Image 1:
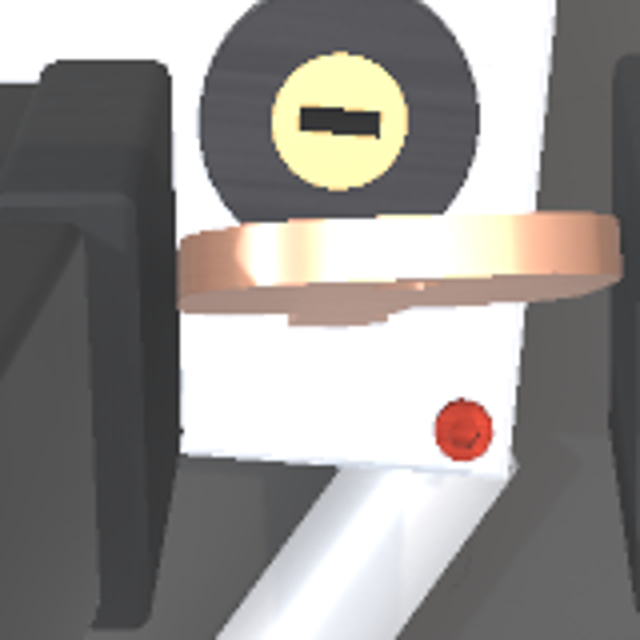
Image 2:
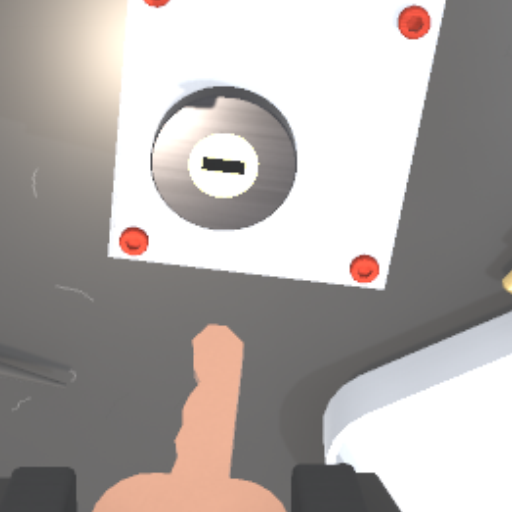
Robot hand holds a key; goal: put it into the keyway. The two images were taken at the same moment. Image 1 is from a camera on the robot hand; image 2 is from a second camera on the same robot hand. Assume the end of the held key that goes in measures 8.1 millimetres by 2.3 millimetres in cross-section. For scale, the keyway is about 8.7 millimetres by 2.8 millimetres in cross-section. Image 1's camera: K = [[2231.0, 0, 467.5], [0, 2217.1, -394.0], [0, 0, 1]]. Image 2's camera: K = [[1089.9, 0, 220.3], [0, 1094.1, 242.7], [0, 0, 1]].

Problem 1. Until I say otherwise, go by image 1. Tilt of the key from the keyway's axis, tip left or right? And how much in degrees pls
4° left
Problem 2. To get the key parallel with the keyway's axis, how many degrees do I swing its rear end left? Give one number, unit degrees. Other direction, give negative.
4
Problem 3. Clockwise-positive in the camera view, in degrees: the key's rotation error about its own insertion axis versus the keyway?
-7°
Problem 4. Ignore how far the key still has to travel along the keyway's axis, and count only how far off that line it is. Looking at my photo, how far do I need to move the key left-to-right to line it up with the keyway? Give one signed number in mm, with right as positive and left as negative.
+1 mm
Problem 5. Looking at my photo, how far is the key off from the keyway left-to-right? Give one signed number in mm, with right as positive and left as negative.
-1 mm
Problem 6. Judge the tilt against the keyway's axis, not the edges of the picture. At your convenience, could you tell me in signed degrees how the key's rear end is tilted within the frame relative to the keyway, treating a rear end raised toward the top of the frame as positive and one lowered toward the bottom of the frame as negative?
+19°
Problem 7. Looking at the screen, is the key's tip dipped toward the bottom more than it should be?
Yes
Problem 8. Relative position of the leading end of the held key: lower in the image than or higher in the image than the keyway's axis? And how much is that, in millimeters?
2 mm lower
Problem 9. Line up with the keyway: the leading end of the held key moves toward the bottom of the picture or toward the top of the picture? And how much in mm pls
2 mm up
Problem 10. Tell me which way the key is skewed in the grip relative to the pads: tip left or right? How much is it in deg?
7° left
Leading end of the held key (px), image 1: [339, 311]
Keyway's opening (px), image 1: [339, 121]
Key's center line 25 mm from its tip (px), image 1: [371, 285]
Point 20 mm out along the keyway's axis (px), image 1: [343, 159]
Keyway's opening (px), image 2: [223, 165]
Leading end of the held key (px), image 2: [217, 330]
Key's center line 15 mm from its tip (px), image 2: [206, 414]
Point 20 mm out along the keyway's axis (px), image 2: [219, 208]
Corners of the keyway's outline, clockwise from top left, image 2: [202, 156], [245, 161], [243, 174], [201, 169]
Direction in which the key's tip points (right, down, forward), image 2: [0.10, -0.71, 0.69]
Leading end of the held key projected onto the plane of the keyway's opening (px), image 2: [229, 155]
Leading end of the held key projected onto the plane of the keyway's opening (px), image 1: [327, 143]
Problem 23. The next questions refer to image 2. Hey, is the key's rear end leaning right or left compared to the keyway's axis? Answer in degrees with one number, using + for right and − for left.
-3
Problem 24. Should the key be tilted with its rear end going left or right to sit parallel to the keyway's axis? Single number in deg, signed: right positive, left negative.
3
